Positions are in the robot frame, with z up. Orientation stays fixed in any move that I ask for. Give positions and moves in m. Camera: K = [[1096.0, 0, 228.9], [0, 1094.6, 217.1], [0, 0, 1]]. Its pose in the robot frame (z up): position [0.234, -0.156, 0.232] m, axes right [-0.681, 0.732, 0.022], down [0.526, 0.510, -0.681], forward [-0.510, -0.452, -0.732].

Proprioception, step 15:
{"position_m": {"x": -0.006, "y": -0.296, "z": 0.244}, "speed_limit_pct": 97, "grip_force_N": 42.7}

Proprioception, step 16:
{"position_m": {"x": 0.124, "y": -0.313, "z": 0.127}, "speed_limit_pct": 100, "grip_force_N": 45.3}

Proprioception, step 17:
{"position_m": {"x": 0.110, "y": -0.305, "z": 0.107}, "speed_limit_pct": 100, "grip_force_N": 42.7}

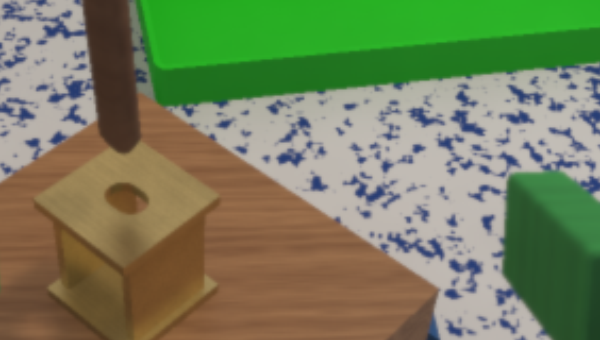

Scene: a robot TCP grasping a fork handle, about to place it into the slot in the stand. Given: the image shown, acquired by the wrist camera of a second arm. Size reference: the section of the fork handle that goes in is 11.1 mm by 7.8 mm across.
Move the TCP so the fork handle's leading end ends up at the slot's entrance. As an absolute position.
{"x": 0.112, "y": -0.302, "z": 0.092}
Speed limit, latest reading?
100%
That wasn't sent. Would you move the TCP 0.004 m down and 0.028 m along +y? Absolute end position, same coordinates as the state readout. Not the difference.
{"x": 0.110, "y": -0.277, "z": 0.103}
